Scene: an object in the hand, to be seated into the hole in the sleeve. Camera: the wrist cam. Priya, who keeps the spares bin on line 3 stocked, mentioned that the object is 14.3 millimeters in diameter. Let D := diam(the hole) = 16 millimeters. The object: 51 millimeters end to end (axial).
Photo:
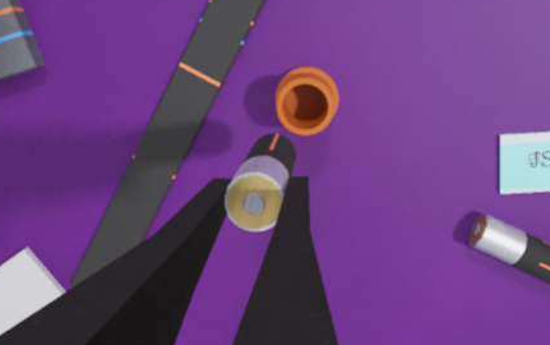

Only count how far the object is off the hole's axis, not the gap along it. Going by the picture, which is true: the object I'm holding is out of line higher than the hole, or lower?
lower
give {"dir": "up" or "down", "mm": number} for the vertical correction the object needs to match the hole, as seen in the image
{"dir": "up", "mm": 12.7}
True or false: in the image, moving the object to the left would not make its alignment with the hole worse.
False
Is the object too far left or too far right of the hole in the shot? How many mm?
Left, 9.6 mm
